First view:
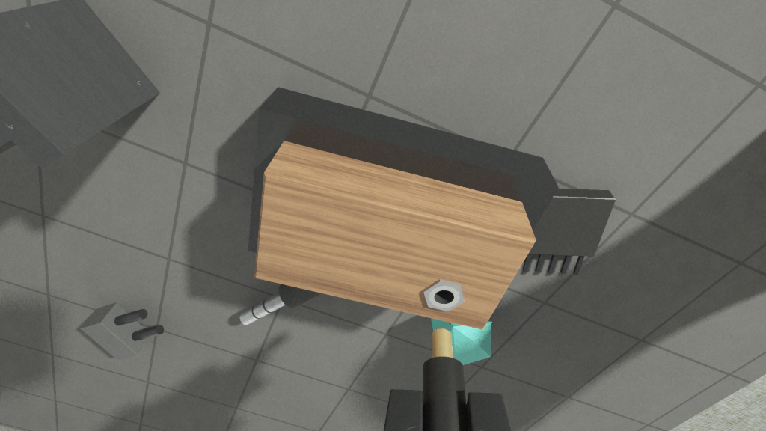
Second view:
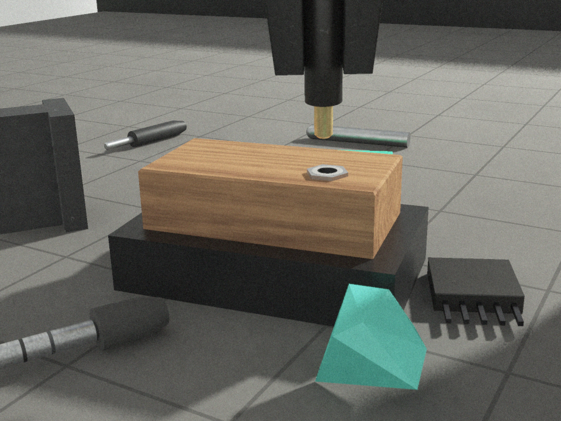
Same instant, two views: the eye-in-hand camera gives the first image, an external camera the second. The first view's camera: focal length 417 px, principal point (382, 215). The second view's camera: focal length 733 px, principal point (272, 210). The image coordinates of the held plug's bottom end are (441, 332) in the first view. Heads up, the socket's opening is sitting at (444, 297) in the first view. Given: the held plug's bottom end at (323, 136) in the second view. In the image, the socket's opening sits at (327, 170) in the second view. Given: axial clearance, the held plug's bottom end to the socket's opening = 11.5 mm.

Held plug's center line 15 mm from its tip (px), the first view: (443, 381)
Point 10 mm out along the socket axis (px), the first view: (445, 322)
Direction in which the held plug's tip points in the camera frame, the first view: [0.07, -0.65, 0.75]
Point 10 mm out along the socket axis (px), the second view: (327, 138)
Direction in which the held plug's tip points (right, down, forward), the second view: [0.03, 0.89, 0.46]
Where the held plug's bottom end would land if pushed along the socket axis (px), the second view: (323, 173)
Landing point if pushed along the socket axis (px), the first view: (440, 302)

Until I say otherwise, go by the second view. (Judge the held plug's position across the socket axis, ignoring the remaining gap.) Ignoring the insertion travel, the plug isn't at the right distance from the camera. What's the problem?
It's too close to the camera.

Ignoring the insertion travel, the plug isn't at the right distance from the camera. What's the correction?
Move it farther from the camera.

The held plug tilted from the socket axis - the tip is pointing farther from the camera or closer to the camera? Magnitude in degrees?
6° farther
